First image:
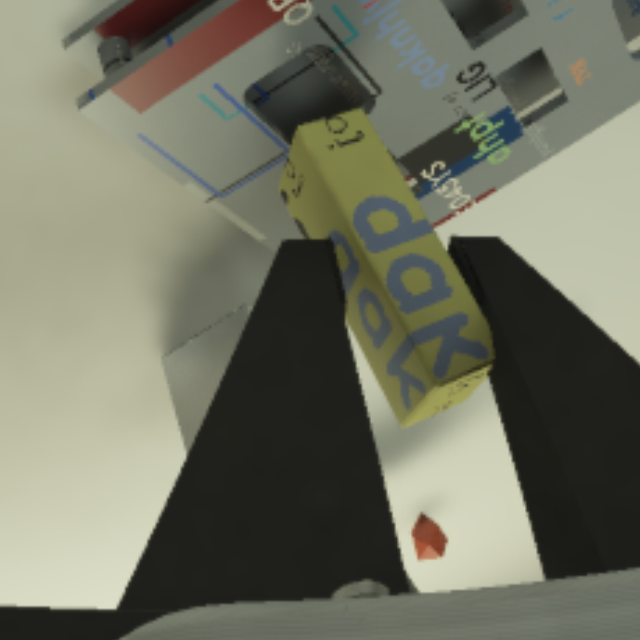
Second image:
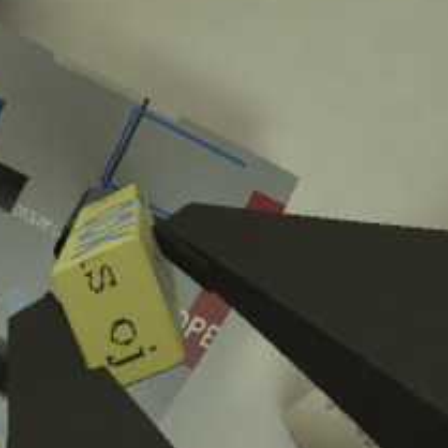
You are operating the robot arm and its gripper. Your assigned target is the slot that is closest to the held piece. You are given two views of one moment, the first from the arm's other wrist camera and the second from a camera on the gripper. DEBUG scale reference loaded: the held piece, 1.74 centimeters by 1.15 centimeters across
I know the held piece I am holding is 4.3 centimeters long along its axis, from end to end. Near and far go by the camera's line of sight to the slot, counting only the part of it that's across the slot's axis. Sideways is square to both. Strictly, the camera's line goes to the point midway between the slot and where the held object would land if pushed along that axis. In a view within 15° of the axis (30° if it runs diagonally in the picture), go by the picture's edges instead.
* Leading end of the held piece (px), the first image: (318, 148)
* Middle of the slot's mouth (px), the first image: (311, 100)
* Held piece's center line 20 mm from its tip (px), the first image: (378, 256)
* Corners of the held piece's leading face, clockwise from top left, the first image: (297, 126), (359, 107), (336, 168), (278, 186)
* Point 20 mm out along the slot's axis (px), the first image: (356, 200)
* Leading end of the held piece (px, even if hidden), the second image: (127, 241)
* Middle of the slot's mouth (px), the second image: (119, 245)
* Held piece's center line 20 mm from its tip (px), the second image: (124, 270)
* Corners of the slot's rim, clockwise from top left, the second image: (88, 180), (189, 231), (146, 307), (47, 258)
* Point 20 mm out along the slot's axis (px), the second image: (137, 277)
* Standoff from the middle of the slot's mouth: 7.7 mm
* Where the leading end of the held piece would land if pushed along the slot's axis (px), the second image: (120, 231)
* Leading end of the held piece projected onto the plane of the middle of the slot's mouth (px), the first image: (302, 112)
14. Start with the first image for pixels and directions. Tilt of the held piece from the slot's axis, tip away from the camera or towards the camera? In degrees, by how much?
9 degrees towards
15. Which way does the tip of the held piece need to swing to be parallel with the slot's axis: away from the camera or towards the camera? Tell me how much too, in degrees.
9 degrees away
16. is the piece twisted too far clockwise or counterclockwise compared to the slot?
clockwise
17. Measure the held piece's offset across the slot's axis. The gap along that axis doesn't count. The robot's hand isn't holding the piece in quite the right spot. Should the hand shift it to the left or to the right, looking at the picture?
It should shift it to the right.
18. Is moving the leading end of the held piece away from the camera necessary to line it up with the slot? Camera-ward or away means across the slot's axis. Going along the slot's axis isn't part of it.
No
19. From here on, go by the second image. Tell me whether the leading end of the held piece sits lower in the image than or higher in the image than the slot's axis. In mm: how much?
2.7 mm higher
